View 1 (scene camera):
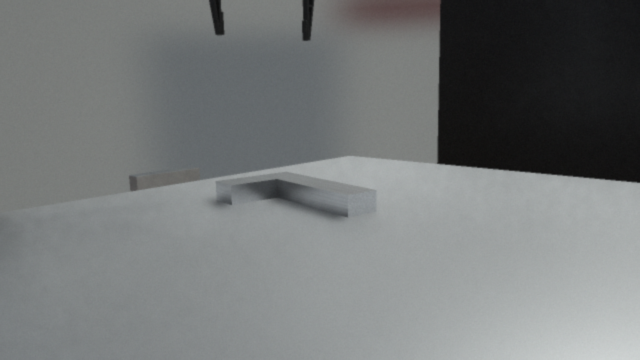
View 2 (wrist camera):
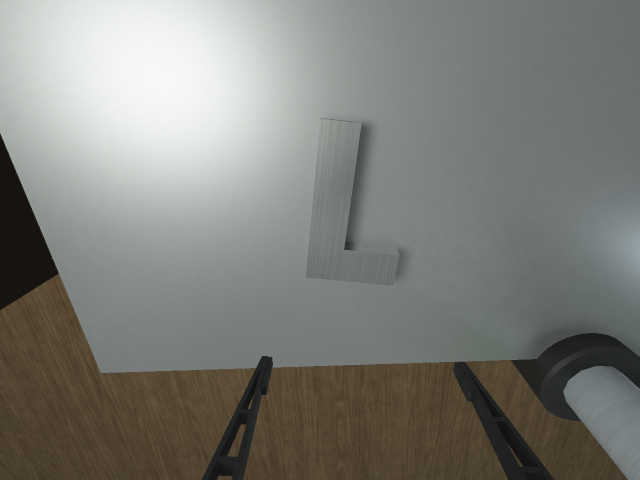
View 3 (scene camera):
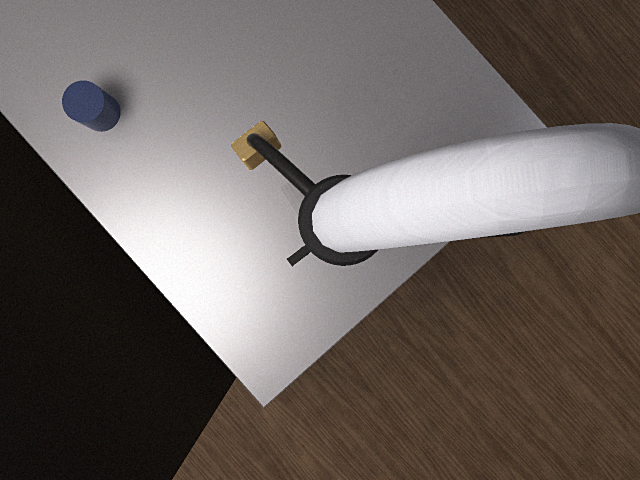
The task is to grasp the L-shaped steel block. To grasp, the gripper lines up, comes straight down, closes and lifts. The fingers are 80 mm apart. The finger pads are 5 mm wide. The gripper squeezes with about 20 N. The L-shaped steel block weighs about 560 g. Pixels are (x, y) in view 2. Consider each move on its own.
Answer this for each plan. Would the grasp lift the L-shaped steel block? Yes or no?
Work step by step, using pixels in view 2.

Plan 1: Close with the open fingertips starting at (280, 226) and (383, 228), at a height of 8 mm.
Way in: clear.
The fingers overlap it by 8 mm from their tips.
Width at the pads: 27 mm
Once gripped, the pads press on it head-on.
Weight: about 560 g
Center of mass: (341, 221), 11 mm horizontally from the middle of where it's gripped
The pads can hold that.
Answer: Yes

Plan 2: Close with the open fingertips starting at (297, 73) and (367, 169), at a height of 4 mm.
Way in: clear.
The fingers overlap it by 12 mm from their tips.
They only catch its edge, so the first finger pushes it aside.
Answer: No

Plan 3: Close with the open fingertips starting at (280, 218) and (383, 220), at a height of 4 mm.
Way in: clear.
The fingers overlap it by 12 mm from their tips.
Width at the pads: 27 mm
Once gripped, the pads press on it head-on.
Weight: about 560 g
Center of mass: (341, 221), 9 mm horizontally from the middle of where it's gripped
The pads can hold that.
Answer: Yes

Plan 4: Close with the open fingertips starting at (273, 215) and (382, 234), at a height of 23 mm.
Way in: clear.
Between the pads: nothing. They close 7 mm short of it.
Answer: No

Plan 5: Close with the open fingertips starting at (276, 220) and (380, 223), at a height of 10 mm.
Way in: clear.
The fingers overlap it by 7 mm from their tips.
Width at the pads: 27 mm
Once gripped, the pads press on it about 5° from head-on.
Weight: about 560 g
Center of mass: (341, 221), 9 mm horizontally from the middle of where it's gripped
The pads can hold that.
Answer: Yes

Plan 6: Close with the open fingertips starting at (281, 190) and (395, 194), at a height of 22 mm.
Way in: clear.
Between the pads: nothing. They close 6 mm short of it.
Answer: No

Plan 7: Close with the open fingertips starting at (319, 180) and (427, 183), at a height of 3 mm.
Way in: a finger hits the L-shaped steel block at (318, 186).
Answer: No

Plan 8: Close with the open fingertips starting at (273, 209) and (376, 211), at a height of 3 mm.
Way in: clear.
The fingers overlap it by 13 mm from their tips.
Width at the pads: 27 mm
Once gripped, the pads press on it head-on.
Weight: about 560 g
Center of mass: (341, 221), 10 mm horizontally from the middle of where it's gripped
The pads can hold that.
Answer: Yes
